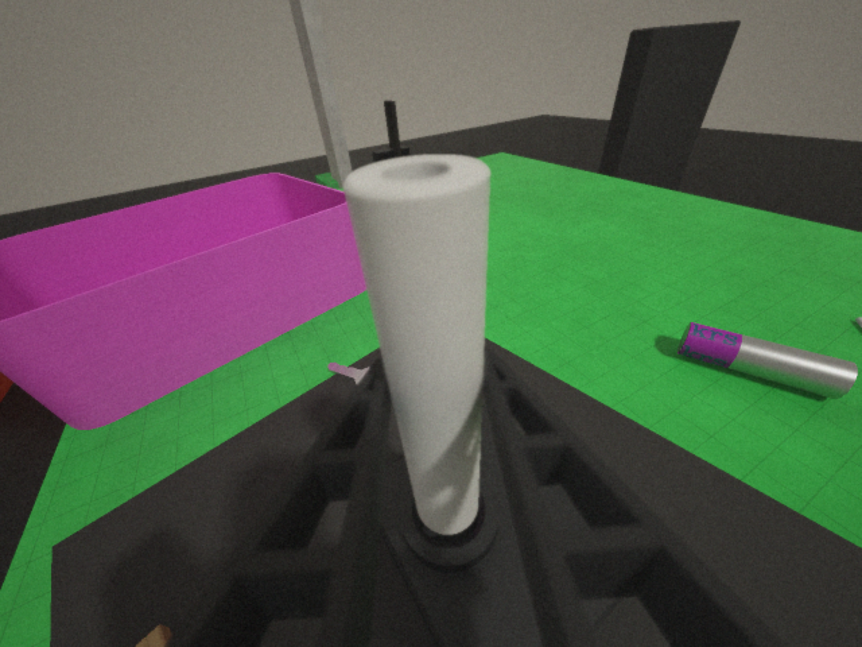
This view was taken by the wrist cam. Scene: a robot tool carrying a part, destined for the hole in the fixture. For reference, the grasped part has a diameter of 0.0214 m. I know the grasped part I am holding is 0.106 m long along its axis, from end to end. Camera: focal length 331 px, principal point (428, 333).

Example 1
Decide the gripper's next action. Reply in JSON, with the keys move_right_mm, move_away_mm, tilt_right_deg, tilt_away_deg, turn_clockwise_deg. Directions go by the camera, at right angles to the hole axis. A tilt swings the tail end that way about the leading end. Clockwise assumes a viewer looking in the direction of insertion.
{"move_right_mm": 0.2, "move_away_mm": 0.0, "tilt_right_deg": 0, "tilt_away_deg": 0, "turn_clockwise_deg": 0}
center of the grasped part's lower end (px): (447, 500)
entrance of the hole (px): (448, 507)
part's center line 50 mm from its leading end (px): (438, 410)
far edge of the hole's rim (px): (445, 477)
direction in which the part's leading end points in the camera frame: [0.08, 0.77, 0.63]
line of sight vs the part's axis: 24 deg
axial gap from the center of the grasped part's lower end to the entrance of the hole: 5.2 mm
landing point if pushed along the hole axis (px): (447, 507)
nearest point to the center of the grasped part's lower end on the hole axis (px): (447, 500)
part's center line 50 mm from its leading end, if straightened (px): (438, 410)
